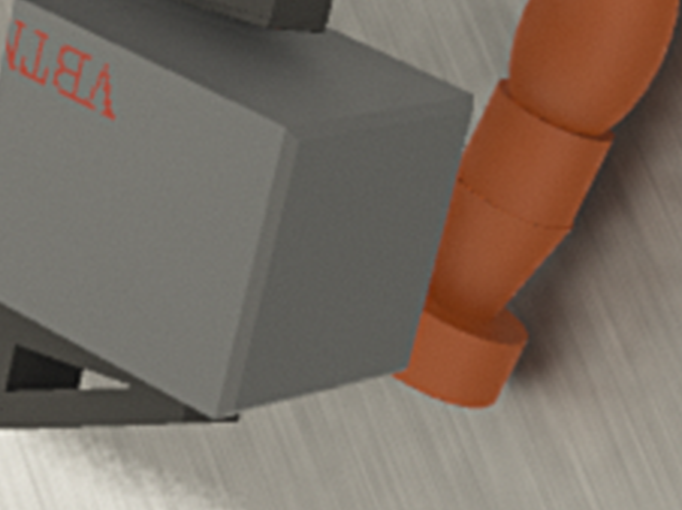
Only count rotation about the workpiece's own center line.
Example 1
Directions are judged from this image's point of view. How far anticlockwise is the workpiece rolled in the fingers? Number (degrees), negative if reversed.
8.5
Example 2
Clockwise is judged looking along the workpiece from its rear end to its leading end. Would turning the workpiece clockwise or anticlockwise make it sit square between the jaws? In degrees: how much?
anticlockwise, 8.5°
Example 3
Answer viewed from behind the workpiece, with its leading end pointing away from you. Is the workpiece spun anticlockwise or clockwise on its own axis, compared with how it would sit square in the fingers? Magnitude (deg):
clockwise, 8.5°
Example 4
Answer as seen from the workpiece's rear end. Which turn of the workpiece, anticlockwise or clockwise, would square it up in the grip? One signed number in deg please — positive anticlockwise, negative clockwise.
8.5
